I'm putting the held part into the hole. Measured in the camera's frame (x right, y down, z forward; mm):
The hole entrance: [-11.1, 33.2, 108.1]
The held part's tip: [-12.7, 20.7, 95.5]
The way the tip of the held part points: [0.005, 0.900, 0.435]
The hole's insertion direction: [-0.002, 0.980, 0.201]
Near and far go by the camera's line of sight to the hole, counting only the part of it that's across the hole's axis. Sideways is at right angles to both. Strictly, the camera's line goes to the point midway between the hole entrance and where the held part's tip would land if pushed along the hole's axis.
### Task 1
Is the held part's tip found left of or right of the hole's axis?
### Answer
Left

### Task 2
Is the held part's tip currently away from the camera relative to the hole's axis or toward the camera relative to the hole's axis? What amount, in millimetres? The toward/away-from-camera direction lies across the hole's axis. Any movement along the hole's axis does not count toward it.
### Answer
Toward, 9.5 mm

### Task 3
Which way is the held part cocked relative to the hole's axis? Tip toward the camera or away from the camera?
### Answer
Away

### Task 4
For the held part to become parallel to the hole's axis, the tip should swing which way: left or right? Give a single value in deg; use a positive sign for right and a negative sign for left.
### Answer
-2
